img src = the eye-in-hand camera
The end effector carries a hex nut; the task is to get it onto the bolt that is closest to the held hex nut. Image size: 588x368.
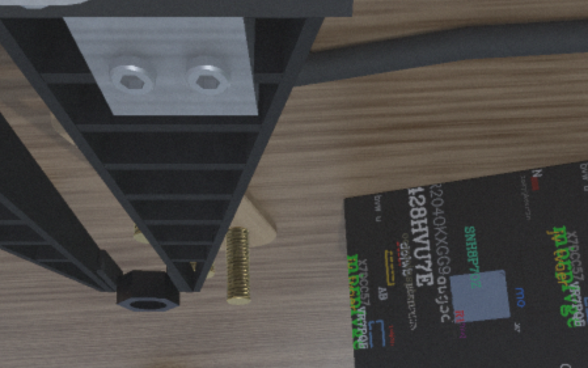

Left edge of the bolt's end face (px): (133, 237)
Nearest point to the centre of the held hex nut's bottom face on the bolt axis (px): (149, 271)

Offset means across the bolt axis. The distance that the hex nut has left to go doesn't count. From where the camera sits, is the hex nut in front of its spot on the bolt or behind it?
behind

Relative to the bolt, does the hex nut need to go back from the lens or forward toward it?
Forward toward the lens, 4.6 mm.
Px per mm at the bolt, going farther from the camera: 1.6
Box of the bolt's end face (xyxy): [133, 231, 166, 244]
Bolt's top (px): (150, 238)
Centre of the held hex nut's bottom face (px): (148, 278)
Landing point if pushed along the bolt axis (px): (149, 245)
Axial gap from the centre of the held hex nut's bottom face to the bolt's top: 8.5 mm
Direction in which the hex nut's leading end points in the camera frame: [-0.04, -0.98, 0.21]

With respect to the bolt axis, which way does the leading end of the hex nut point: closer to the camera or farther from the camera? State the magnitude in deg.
2° closer

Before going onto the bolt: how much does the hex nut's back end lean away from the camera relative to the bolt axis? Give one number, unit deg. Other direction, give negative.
2

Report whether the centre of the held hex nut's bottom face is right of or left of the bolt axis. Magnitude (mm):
0.2 mm left
